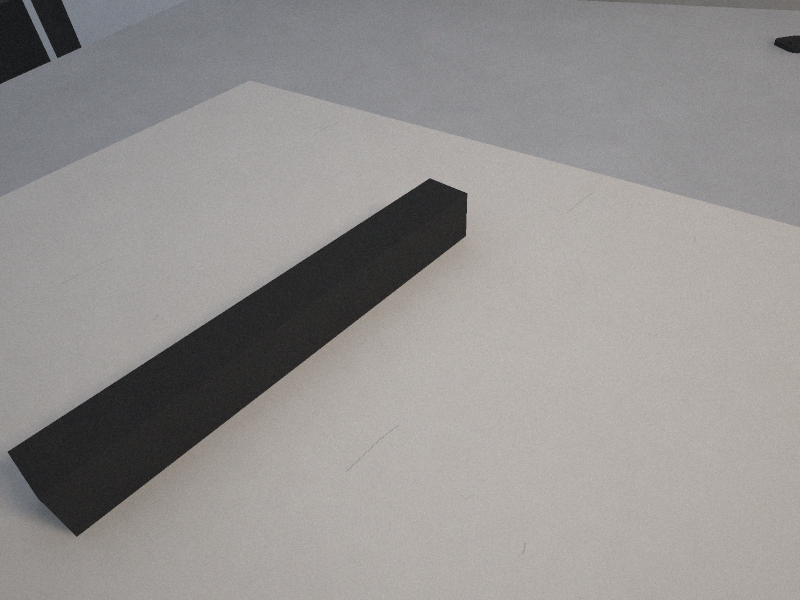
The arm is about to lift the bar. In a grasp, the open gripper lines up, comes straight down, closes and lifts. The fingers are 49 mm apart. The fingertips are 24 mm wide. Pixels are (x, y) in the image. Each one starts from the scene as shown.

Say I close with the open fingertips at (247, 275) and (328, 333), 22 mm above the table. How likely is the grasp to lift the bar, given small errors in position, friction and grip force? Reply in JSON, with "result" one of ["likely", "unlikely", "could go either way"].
{"result": "could go either way"}

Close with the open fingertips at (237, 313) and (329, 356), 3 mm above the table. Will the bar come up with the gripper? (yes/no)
yes

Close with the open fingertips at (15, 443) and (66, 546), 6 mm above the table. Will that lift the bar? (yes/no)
yes

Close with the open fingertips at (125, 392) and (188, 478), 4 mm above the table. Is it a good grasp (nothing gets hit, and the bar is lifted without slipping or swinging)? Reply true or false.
true

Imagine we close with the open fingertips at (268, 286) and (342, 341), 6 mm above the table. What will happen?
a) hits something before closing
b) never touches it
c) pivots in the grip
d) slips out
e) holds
e
